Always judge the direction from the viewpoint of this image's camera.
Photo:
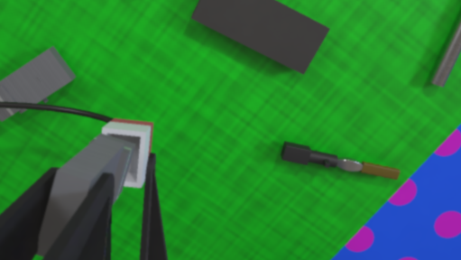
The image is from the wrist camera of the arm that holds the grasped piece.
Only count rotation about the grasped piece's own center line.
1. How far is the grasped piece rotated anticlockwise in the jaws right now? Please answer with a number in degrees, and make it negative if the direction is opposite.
-11
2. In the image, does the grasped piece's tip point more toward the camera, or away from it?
away
